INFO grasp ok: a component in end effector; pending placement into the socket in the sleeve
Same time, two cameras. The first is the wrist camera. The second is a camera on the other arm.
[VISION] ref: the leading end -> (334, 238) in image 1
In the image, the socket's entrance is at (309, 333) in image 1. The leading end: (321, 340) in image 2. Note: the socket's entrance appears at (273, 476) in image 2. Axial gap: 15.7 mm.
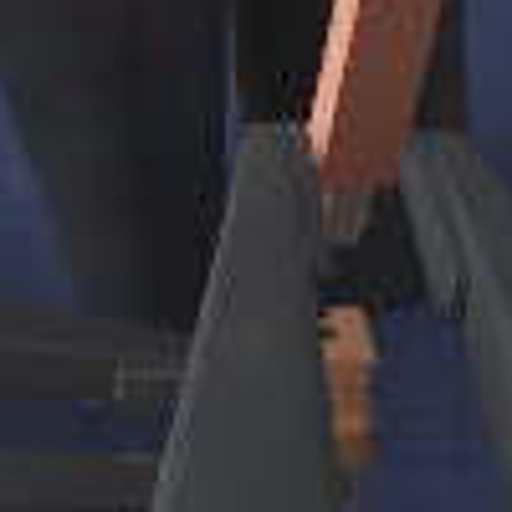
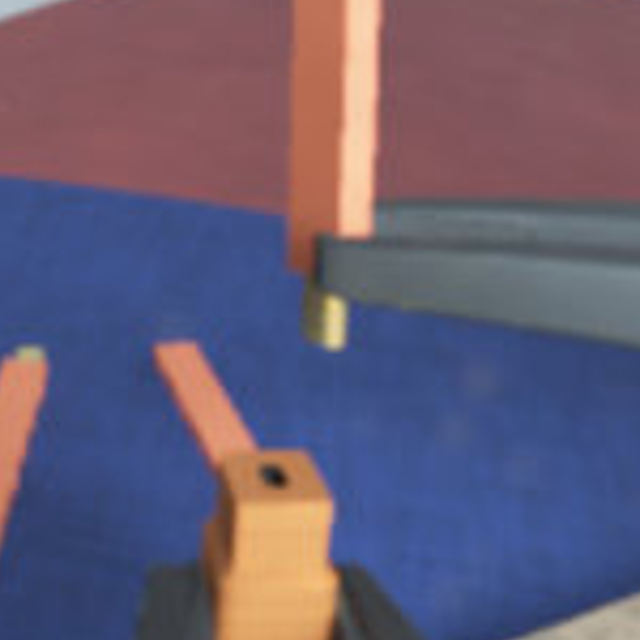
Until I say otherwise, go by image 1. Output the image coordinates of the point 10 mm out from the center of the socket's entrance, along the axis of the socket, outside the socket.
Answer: (321, 260)

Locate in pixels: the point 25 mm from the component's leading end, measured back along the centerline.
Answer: (385, 18)

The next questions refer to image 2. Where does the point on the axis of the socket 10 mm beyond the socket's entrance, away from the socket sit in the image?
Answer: (279, 390)

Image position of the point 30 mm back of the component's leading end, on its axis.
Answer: (333, 53)

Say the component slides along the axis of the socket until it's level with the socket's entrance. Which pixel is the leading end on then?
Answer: (309, 476)

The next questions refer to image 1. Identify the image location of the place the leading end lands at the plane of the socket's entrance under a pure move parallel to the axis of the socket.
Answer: (313, 355)

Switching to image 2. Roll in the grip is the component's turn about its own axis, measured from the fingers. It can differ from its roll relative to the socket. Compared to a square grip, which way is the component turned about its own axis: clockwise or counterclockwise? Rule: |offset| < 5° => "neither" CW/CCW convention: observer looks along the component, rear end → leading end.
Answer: Counterclockwise

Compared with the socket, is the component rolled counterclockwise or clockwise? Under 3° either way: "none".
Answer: Counterclockwise

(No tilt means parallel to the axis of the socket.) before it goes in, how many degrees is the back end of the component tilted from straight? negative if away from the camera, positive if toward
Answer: -4°

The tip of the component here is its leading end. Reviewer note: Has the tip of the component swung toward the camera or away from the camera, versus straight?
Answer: The tip has swung 4° toward the camera.

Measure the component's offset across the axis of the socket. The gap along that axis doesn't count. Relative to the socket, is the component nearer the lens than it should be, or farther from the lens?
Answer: Farther

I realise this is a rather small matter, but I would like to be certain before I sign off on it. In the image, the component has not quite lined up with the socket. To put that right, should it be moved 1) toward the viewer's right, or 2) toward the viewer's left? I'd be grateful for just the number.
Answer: 2

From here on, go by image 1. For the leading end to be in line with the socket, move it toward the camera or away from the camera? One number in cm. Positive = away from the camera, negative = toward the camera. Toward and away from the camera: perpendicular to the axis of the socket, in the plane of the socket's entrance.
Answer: 0.40

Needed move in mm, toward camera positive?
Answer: -4.0 mm

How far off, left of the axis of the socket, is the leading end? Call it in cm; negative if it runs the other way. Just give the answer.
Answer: -0.09

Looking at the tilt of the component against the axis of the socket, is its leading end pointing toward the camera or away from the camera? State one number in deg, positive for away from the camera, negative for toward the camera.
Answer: -1
